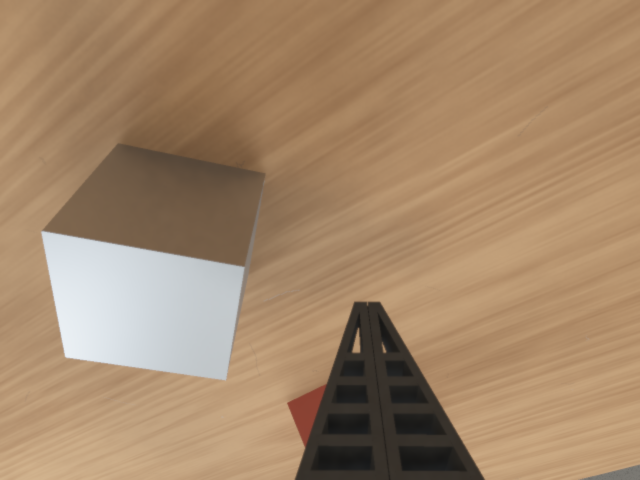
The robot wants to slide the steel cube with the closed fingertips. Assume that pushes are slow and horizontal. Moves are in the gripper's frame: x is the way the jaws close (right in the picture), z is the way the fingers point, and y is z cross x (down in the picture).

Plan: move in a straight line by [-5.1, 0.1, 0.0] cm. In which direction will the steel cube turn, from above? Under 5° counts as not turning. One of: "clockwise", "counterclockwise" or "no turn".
clockwise

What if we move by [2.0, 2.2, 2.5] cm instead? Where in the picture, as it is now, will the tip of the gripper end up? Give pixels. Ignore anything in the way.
[417, 300]

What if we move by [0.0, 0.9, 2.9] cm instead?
[359, 263]

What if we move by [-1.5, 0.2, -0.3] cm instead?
[312, 320]

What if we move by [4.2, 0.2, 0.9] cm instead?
[510, 289]

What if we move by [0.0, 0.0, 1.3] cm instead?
[363, 273]
